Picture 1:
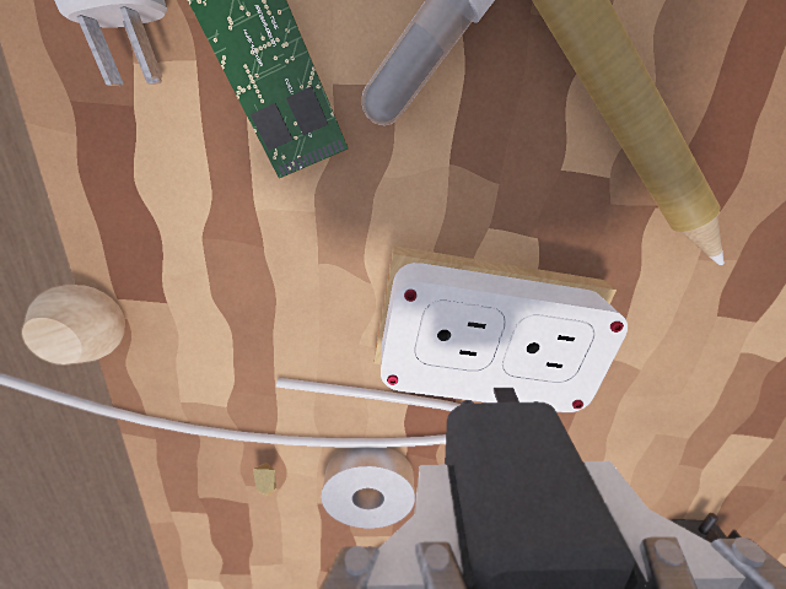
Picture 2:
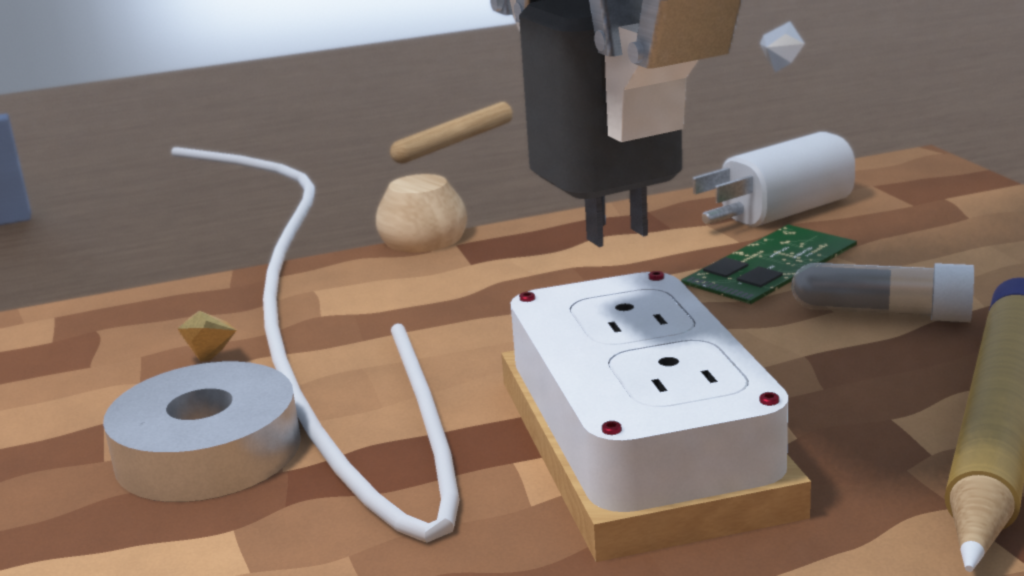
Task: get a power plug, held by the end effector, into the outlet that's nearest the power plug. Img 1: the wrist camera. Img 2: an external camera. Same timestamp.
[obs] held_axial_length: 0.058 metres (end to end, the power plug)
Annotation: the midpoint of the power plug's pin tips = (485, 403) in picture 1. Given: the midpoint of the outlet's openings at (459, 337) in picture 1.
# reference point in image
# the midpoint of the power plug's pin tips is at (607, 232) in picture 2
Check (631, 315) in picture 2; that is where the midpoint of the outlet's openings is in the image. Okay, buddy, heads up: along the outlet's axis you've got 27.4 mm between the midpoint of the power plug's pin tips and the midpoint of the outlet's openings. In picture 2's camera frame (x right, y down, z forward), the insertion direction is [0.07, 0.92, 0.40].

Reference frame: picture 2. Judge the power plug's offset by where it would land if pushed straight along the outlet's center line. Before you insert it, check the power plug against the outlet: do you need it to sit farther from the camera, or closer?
Farther
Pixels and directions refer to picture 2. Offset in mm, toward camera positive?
8.1 mm
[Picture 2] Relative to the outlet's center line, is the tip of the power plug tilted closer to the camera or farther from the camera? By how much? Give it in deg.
0.0 degrees
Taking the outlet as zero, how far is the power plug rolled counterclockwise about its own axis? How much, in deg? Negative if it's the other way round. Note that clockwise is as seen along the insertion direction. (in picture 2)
11.1
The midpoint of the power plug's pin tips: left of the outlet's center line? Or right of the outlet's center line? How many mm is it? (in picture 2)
Left, 5.3 mm
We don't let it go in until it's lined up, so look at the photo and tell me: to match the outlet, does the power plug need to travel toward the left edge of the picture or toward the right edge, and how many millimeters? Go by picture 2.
Toward the right edge, 5.3 mm
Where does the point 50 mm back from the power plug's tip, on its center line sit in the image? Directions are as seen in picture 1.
(535, 564)
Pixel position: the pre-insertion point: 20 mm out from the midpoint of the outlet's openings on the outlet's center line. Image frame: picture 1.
(468, 369)
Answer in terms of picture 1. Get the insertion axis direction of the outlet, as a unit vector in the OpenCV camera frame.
[-0.01, -0.46, 0.89]
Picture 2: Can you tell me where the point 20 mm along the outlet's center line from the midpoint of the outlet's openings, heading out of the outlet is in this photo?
(628, 246)
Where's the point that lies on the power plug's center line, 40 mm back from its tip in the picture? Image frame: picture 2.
(600, 79)
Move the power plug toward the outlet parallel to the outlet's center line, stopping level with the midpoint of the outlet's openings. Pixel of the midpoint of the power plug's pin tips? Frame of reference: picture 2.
(612, 329)
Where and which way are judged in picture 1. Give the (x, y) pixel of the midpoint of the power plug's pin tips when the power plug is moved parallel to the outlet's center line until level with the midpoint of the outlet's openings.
(470, 355)
